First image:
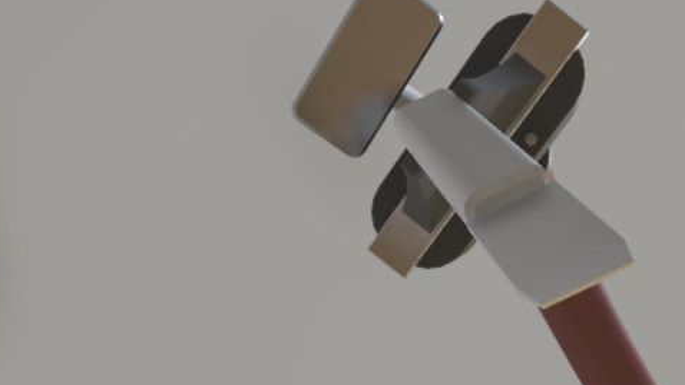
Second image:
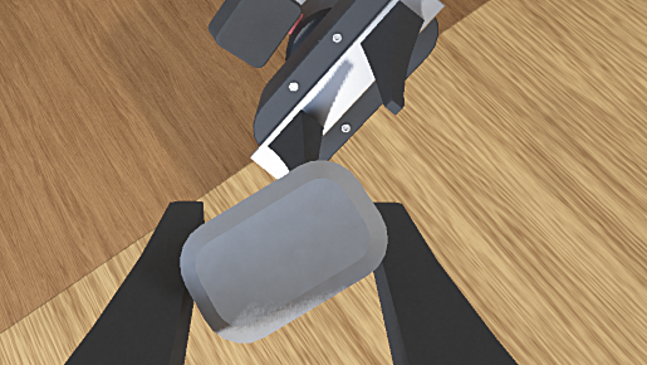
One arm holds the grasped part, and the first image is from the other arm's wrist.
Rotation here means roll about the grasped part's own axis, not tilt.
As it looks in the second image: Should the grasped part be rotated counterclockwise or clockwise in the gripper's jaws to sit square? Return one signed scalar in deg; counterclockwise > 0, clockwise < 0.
-31
